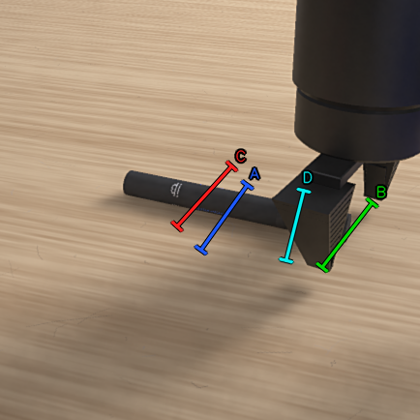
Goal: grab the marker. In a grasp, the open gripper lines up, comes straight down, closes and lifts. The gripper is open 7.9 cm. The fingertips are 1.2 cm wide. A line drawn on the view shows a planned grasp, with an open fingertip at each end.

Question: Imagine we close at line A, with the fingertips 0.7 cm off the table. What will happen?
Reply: It's held firmly, and lifts cleanly.
